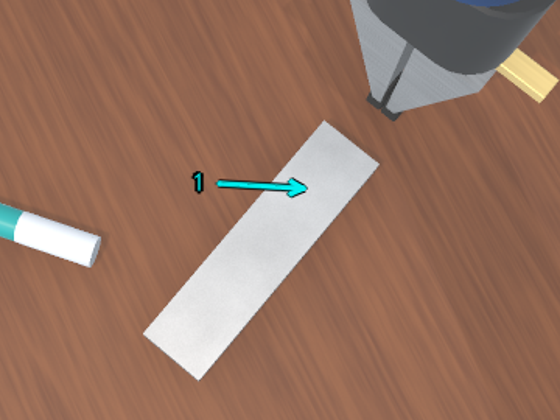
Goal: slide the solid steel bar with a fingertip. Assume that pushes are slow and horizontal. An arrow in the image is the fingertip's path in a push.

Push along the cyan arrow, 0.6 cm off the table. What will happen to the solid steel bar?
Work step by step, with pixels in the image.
The push goes from [219, 183] to [303, 188].
In the image, it goes mostly right.
The center of mass is at [262, 250].
The push's line passes above the center of mass.
Pushing right, above the center of mass, turns it clockwise.
Answer: It slides, and turns clockwise by about 20° (seen from above).
